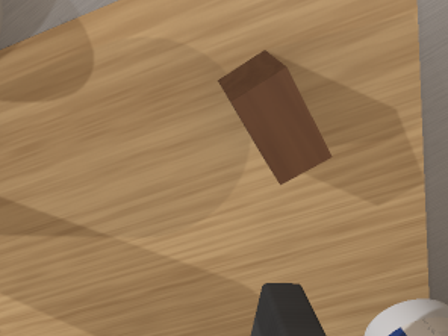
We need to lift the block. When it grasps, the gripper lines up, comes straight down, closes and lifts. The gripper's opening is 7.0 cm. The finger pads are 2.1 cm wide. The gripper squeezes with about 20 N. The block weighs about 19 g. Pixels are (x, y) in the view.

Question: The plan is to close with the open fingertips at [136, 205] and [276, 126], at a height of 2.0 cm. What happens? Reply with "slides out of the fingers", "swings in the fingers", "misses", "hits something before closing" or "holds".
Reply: hits something before closing
